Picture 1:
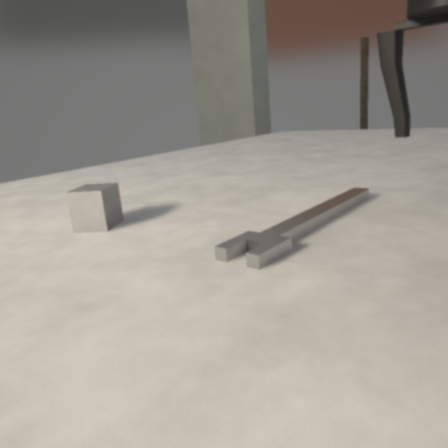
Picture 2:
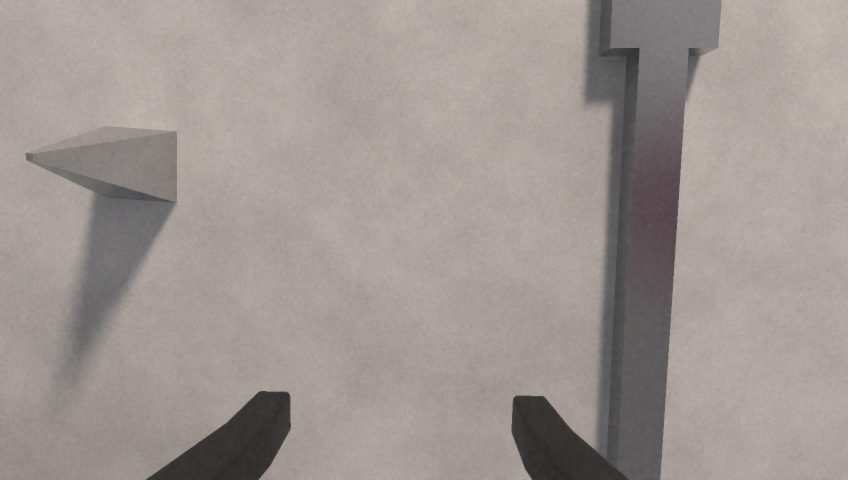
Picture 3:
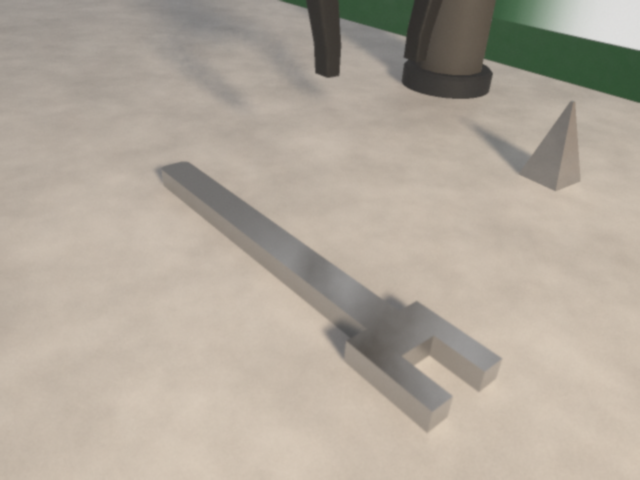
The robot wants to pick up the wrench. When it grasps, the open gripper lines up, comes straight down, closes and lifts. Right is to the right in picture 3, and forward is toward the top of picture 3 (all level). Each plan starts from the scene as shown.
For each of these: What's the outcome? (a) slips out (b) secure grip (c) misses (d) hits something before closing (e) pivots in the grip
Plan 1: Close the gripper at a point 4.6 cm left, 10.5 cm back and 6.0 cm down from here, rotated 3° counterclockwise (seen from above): c
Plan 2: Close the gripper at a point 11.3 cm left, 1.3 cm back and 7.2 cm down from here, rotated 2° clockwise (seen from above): e
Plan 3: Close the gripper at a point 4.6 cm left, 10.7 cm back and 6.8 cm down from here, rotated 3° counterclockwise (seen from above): b
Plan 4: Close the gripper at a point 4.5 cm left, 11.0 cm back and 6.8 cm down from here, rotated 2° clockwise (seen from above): b
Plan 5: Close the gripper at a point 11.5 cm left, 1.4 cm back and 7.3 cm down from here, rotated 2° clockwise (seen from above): e
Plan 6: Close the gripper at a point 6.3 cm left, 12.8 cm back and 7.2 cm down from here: d
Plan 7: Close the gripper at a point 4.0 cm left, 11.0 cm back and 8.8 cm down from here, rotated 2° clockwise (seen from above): d
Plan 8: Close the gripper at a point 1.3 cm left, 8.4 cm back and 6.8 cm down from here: d
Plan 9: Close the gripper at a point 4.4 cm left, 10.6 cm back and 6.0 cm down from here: c
